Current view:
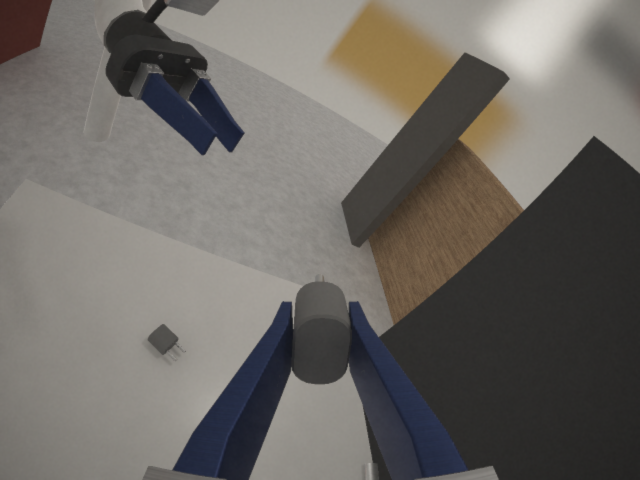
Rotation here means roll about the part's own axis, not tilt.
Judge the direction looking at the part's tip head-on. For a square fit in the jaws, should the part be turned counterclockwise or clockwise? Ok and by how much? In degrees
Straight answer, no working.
Clockwise, 5°

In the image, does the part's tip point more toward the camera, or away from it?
Away

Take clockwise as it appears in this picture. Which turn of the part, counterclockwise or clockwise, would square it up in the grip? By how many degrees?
Counterclockwise, 5°
